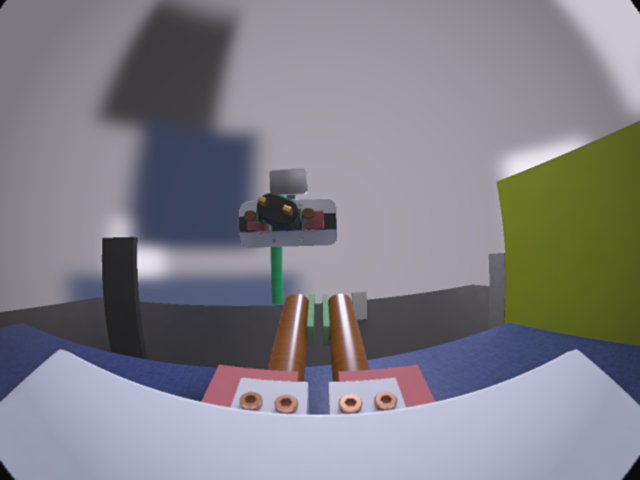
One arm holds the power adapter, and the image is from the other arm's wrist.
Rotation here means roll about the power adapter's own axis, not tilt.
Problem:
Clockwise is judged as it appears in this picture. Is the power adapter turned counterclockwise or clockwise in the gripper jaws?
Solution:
clockwise
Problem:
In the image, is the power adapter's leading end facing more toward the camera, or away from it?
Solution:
toward
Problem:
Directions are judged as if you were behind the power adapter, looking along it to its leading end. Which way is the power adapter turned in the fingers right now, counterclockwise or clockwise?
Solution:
counterclockwise
